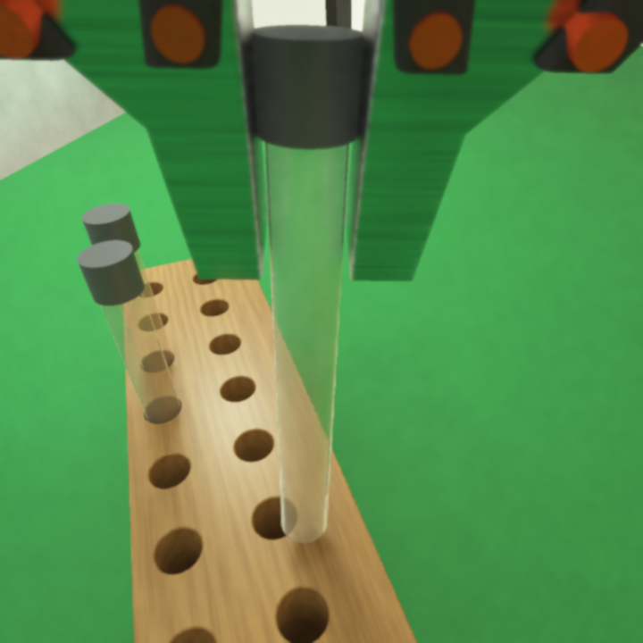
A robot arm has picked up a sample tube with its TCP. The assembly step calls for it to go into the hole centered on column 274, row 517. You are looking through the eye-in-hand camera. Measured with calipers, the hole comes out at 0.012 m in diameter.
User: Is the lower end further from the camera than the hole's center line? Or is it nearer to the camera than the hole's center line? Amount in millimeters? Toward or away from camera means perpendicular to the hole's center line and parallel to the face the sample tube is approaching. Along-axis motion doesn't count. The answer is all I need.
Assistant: 7 mm nearer

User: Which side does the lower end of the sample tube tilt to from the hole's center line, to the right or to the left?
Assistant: Left

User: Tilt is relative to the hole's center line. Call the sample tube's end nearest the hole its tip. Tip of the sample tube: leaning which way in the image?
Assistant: Left

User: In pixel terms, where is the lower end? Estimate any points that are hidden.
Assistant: (304, 523)

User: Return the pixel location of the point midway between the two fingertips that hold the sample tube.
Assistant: (306, 245)

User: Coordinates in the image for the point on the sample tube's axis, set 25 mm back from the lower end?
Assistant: (304, 460)

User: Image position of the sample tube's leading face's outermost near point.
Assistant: (308, 542)

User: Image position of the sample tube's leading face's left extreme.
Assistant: (284, 527)

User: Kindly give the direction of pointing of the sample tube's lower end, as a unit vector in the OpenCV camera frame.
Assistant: [-0.03, 0.80, 0.60]

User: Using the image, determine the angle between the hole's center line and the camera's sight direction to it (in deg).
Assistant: 31

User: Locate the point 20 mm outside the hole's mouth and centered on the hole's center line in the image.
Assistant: (265, 472)

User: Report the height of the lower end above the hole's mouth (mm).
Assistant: 5

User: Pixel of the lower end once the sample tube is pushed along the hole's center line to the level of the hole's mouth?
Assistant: (305, 534)
